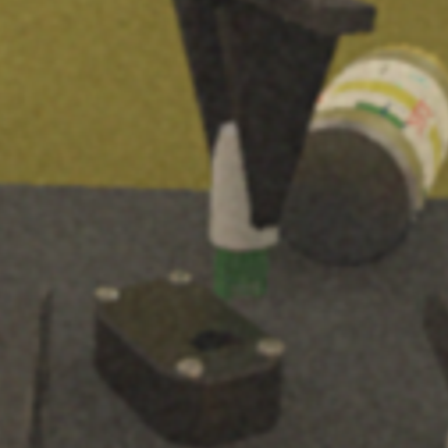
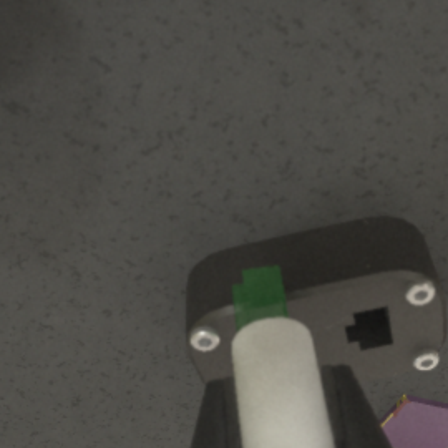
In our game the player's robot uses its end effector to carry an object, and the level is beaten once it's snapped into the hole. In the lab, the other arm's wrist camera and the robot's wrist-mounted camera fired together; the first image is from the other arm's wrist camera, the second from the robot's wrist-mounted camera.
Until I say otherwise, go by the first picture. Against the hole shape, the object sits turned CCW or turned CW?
CW

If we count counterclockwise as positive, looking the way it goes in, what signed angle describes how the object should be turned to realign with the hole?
8.5°

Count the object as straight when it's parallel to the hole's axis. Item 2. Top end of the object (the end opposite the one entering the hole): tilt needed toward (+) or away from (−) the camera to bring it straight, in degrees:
-1.5°

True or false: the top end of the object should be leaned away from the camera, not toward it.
True

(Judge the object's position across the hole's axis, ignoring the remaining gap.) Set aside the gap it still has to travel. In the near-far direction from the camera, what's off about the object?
It's too far from the camera.

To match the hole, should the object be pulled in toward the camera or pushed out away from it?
Pulled in

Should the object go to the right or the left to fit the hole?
It should go to the left.

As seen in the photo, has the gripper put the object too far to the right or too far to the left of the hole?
It has put it too far to the right.

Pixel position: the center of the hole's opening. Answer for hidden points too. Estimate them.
(215, 341)

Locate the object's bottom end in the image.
(239, 292)

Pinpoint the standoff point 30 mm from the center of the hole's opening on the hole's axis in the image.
(219, 223)

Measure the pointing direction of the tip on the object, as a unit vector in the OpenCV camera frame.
[-0.03, 0.95, 0.32]

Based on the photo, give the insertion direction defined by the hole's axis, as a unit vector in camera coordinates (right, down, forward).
[0.00, 0.96, 0.29]

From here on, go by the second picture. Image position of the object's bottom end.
(263, 290)

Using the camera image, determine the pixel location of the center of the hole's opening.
(373, 329)

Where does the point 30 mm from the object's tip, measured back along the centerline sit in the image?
(284, 423)

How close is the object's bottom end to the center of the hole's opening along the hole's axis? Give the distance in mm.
0.9 mm

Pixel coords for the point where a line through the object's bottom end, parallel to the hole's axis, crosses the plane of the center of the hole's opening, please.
(262, 286)

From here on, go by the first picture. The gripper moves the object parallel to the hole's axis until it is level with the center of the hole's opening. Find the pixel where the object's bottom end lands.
(239, 296)

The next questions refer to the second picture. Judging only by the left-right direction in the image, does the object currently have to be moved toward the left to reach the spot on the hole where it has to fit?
No

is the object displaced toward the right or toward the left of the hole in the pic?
toward the left
